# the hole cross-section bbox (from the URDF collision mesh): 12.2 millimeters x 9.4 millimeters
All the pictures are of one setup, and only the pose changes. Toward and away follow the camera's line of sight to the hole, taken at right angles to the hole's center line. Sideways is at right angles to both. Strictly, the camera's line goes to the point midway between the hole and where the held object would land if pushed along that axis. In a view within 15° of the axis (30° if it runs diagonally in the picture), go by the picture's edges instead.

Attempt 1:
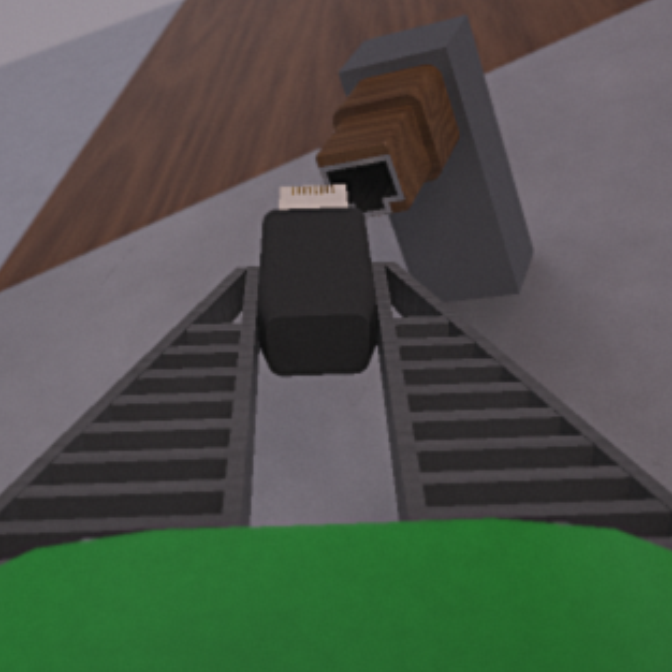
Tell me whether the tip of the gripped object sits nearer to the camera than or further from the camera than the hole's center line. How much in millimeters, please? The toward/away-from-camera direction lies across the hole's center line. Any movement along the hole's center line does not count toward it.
Further, 4 mm

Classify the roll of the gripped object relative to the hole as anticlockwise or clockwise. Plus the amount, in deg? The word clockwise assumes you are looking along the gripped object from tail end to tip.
Clockwise, 18.3°

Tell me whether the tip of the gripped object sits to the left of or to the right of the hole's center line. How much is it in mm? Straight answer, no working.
Left, 5 mm

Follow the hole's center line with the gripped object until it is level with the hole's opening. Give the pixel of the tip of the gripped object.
(328, 180)

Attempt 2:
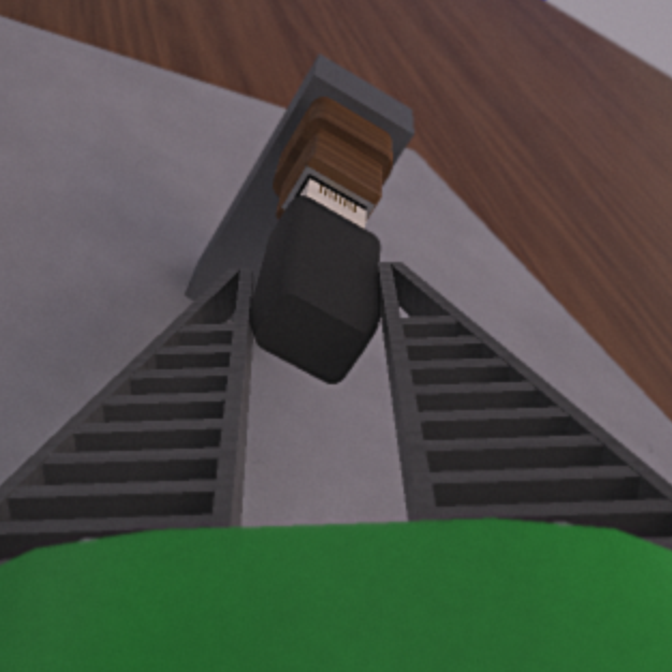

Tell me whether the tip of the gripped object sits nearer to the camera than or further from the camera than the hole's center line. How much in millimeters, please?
0 mm

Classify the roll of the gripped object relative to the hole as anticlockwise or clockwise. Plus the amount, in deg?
0.0°

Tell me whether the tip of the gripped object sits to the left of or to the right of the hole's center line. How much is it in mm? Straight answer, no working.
0 mm

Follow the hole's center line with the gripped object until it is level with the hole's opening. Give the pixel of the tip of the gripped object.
(329, 207)
